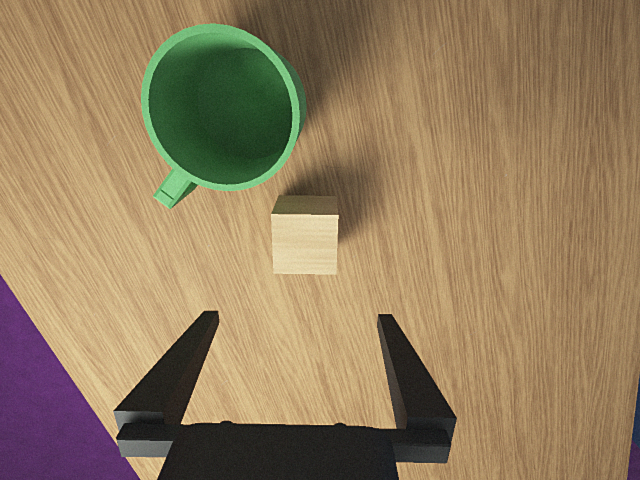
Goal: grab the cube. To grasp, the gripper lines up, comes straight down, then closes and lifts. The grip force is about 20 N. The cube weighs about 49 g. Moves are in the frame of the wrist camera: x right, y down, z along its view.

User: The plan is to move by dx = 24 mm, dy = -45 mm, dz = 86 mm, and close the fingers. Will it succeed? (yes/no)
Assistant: no

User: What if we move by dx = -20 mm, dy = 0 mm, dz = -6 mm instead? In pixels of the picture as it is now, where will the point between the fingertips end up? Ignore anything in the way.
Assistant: [255, 320]
